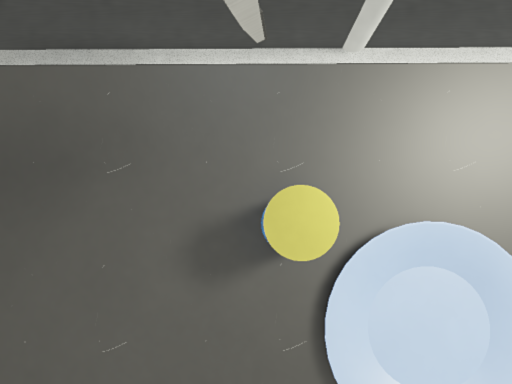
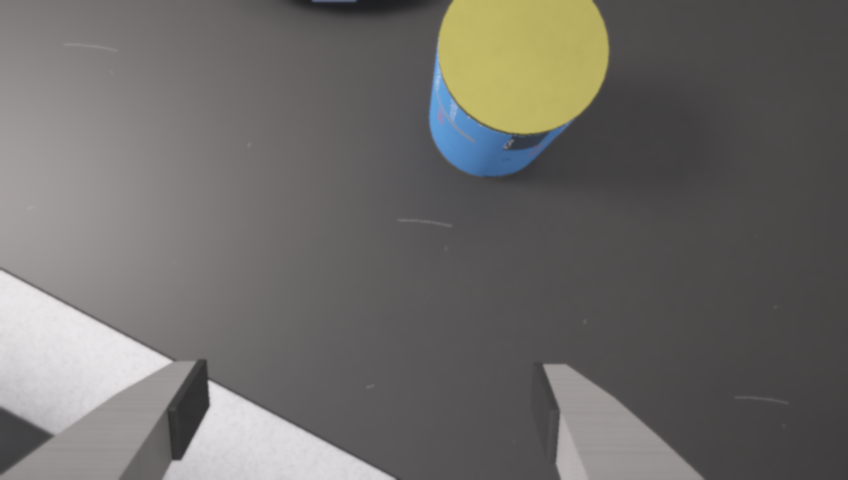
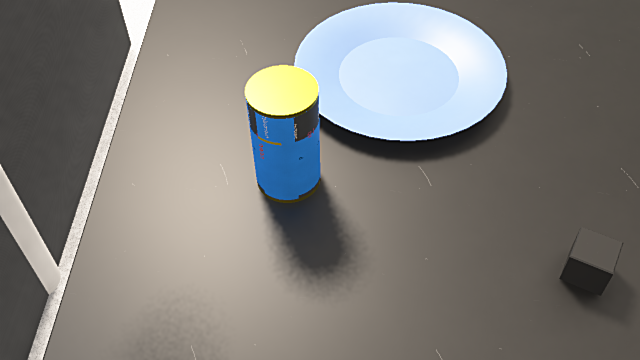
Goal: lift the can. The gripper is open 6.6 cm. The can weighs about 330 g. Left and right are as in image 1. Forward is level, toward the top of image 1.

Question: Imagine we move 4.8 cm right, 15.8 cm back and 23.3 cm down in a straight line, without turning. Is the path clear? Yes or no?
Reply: No
